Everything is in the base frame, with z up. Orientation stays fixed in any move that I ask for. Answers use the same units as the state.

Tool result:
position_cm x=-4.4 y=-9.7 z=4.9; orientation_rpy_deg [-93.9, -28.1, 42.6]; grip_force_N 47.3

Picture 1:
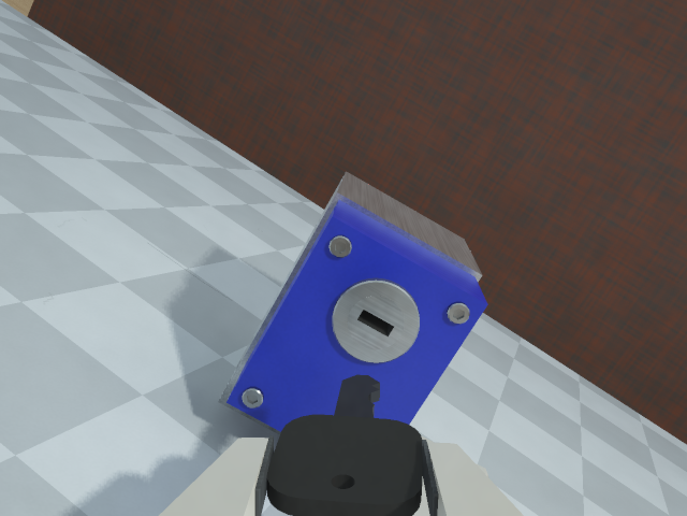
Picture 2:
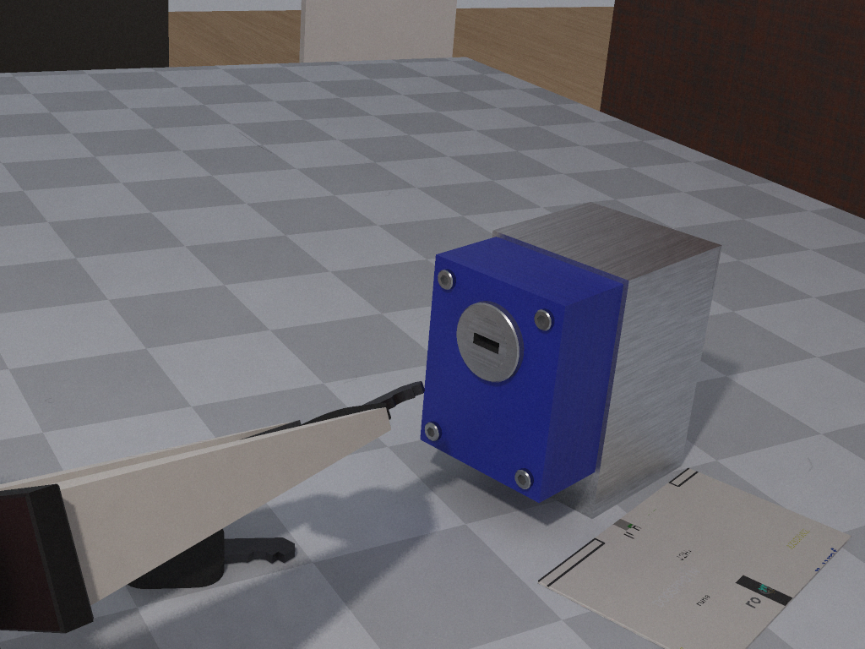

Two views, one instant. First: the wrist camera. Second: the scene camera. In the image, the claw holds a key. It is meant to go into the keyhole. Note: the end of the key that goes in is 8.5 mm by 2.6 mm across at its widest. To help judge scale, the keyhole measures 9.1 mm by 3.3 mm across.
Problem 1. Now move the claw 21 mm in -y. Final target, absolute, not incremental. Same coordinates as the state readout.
x=-4.4 y=-11.8 z=4.9
